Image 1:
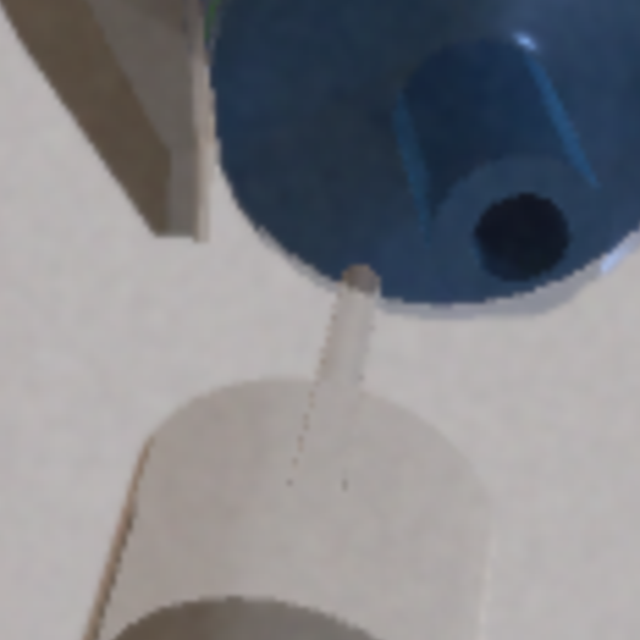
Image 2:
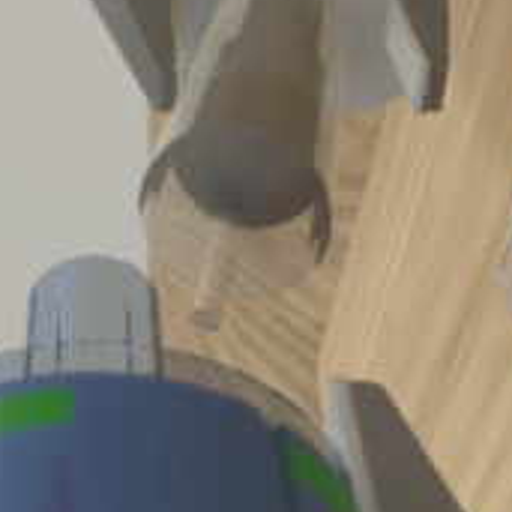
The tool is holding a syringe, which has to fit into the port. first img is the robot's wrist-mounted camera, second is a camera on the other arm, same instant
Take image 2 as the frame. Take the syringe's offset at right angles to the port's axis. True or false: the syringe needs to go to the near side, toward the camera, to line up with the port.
True
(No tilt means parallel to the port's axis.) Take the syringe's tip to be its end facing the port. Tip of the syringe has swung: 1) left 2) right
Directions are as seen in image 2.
1
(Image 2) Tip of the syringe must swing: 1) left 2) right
2
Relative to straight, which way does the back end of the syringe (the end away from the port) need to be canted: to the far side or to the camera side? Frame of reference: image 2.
Camera side
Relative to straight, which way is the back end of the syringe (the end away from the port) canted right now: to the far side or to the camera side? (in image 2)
Far side
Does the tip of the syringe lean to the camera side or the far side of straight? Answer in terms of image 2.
It leans to the camera side, by 13°.
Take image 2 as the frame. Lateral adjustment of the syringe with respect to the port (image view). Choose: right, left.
Left
